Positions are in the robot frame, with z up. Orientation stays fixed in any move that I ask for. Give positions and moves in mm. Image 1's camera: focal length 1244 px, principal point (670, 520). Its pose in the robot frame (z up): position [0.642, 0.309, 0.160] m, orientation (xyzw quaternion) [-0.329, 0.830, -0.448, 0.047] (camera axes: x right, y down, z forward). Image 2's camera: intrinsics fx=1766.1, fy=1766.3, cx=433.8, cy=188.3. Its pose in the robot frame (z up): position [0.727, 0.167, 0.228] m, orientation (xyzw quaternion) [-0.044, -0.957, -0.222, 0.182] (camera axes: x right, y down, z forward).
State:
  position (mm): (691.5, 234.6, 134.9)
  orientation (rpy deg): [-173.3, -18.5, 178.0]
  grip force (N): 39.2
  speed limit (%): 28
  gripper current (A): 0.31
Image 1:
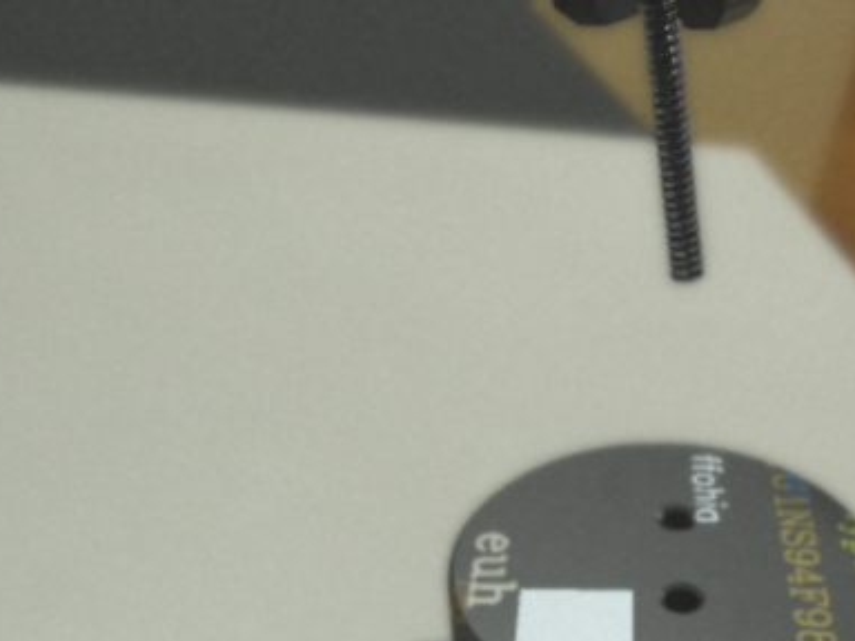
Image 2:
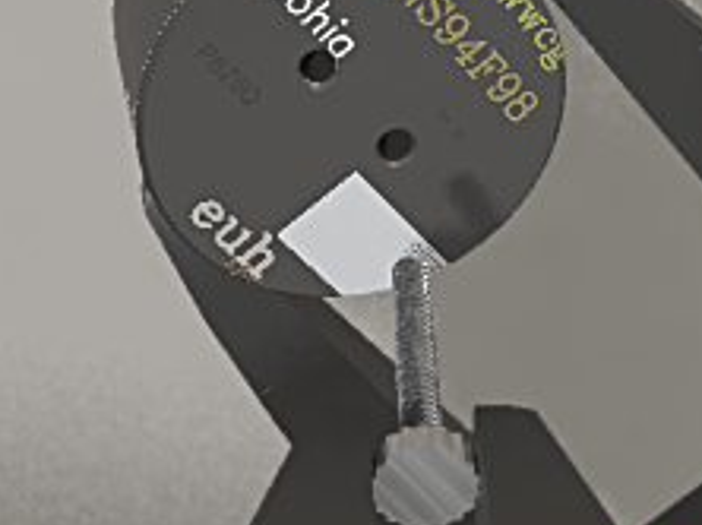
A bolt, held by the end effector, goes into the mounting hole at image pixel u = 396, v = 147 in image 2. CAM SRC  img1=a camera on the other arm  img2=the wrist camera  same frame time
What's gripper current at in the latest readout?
0.31 A

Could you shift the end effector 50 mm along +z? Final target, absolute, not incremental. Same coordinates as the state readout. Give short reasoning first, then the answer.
Now at (691.5, 234.6, 134.9)
Move by (0.0, 0.0, 50.0)
x: 691.5 + 0.0 = 691.5
y: 234.6 + 0.0 = 234.6
z: 134.9 + 50.0 = 184.9
So: (691.5, 234.6, 184.9)
